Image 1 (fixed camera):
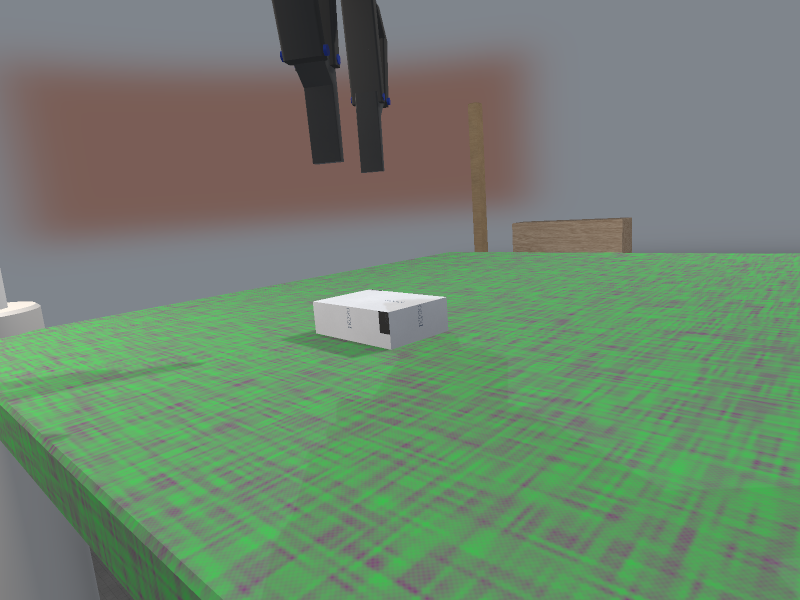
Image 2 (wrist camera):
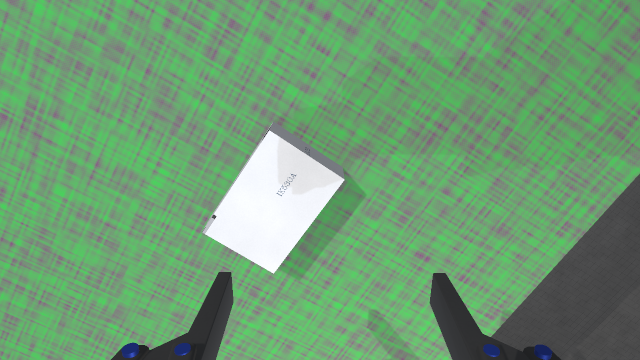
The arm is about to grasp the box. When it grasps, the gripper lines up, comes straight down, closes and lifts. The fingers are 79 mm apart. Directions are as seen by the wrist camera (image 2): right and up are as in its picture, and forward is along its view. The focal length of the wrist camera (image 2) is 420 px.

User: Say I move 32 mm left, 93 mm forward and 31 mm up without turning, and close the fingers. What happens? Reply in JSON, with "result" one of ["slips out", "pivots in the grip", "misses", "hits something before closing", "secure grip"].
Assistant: {"result": "secure grip"}

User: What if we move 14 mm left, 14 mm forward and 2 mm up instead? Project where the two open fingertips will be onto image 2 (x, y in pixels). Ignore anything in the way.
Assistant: (206, 273) and (389, 274)

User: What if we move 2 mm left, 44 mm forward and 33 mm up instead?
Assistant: (246, 199) and (403, 199)
